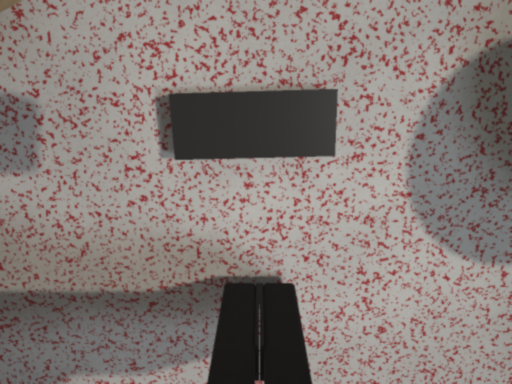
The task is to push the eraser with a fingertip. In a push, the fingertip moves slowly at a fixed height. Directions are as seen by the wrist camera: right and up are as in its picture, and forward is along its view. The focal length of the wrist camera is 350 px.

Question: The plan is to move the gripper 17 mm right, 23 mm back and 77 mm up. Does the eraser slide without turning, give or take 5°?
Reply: No
